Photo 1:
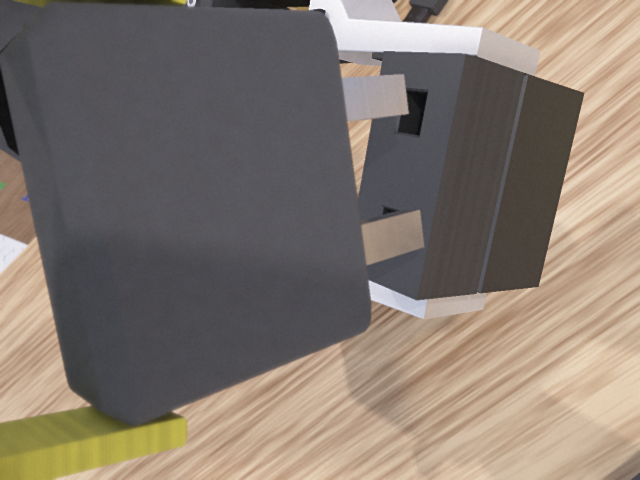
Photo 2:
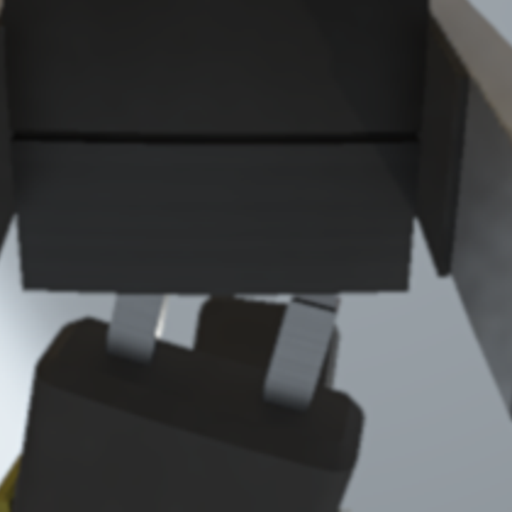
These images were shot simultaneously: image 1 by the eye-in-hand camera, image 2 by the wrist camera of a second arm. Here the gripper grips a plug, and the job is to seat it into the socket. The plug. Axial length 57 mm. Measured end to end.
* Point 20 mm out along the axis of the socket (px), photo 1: (318, 164)

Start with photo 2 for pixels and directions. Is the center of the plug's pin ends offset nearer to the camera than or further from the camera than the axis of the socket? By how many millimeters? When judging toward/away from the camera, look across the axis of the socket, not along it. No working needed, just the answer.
Further, 7.7 mm

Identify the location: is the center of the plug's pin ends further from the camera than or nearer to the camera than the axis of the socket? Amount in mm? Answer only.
Further, 7.7 mm
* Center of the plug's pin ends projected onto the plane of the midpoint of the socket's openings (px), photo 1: (434, 166)

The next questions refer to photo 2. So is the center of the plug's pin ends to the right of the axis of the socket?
Yes
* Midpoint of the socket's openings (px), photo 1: (399, 172)
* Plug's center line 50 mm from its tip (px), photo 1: (115, 217)

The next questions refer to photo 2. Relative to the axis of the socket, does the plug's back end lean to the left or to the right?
Left

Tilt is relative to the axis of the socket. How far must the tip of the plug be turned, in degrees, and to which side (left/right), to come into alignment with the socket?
12 degrees, left

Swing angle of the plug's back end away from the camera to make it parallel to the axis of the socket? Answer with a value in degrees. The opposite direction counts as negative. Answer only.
0

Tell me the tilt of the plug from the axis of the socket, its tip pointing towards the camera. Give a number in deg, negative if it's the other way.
0
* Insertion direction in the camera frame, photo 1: [0.75, 0.00, 0.66]
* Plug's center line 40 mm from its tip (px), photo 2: (176, 492)
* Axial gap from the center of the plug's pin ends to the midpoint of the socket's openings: 7.3 mm
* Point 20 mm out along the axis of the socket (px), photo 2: (215, 386)
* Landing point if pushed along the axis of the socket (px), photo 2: (234, 224)
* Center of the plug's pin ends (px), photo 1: (407, 162)
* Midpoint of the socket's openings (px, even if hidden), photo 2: (215, 254)
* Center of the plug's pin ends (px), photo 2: (234, 273)

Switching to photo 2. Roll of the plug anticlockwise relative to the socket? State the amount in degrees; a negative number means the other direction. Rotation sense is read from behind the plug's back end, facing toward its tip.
13

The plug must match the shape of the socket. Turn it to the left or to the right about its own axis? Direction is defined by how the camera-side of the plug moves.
Right

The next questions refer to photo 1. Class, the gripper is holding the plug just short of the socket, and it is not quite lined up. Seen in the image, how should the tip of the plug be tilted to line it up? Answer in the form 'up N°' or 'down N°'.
down 12°
